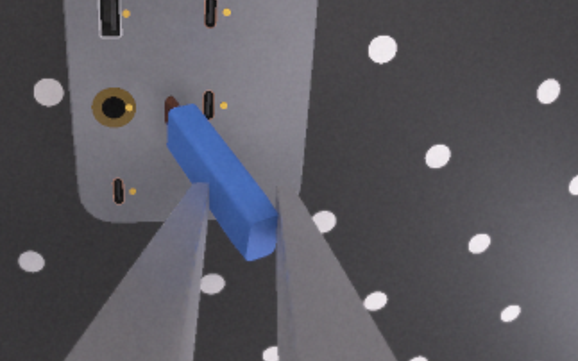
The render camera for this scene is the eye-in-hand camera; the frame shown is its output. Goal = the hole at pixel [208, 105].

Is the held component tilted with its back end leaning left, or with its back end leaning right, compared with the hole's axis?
Right

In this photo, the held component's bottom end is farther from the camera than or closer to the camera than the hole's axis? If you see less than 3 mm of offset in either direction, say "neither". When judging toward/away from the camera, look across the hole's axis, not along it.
Closer

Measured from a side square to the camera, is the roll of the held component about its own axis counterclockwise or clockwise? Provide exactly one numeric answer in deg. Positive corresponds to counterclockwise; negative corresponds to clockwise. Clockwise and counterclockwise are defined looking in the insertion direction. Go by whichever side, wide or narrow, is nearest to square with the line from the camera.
-30

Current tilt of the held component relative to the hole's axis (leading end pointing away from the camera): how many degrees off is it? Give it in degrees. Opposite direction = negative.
-15

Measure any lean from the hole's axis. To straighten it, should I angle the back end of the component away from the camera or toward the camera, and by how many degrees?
Toward the camera, 15 degrees
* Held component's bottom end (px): [168, 109]
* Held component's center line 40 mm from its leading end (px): [247, 218]
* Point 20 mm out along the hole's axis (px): [215, 138]
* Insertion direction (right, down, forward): [-0.10, -0.55, 0.83]
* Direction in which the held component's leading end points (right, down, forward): [-0.46, -0.65, 0.60]
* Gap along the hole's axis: 19.0 mm
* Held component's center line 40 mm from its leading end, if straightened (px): [175, 196]
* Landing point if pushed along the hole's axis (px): [166, 79]
